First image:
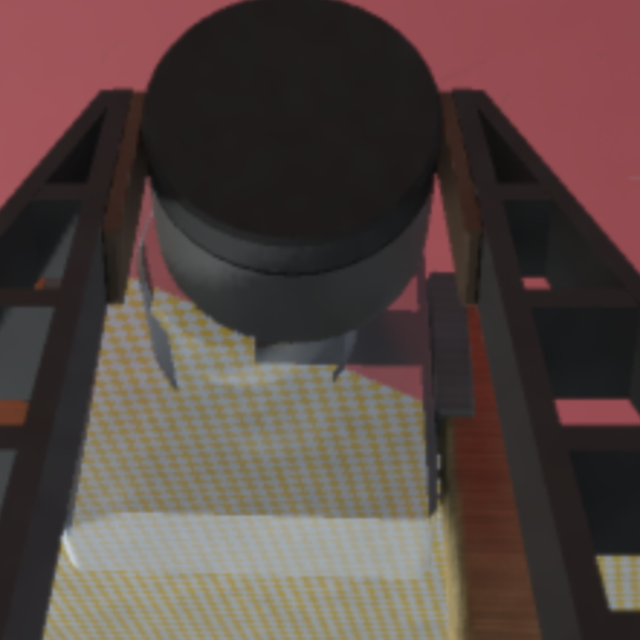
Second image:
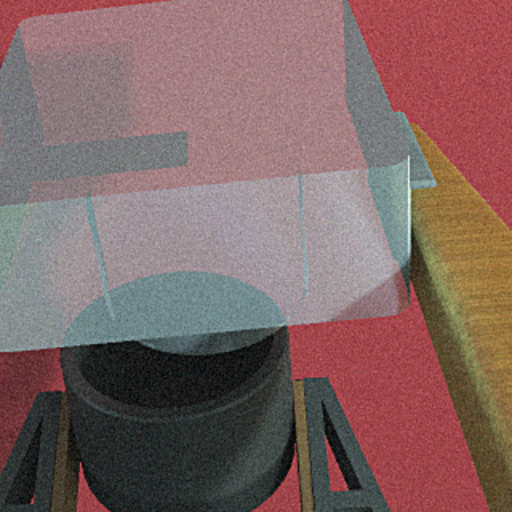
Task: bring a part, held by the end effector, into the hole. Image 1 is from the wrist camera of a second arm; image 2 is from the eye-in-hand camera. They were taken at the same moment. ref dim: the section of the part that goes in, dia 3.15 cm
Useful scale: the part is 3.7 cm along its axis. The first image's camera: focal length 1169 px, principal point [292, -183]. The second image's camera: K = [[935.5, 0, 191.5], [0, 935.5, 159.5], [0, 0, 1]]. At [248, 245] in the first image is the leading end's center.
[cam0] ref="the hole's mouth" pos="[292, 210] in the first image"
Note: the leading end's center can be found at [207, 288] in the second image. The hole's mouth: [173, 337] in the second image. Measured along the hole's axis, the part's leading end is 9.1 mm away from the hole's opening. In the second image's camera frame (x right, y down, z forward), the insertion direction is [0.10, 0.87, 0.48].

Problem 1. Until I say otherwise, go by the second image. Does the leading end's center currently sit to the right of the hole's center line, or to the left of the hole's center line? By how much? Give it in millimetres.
Right, 6.2 mm
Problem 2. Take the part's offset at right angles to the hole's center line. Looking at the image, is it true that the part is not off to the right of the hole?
No
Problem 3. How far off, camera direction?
0.6 mm too close to the camera.
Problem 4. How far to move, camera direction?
0.6 mm away from the camera.
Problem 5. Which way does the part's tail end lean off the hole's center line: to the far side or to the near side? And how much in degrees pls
Near side, 1.5°
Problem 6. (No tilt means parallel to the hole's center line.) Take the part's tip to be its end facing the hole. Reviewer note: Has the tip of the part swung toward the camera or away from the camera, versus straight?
The tip has swung 1.5° away from the camera.
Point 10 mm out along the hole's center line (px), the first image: [292, 248]
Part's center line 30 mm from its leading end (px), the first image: [257, 349]
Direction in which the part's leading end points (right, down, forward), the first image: [-0.02, -0.78, -0.63]
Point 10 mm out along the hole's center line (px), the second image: [167, 286]
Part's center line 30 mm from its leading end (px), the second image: [183, 119]
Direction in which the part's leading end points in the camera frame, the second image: [0.12, 0.86, 0.50]
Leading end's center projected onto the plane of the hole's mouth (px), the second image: [212, 334]
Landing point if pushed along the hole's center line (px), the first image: [246, 210]
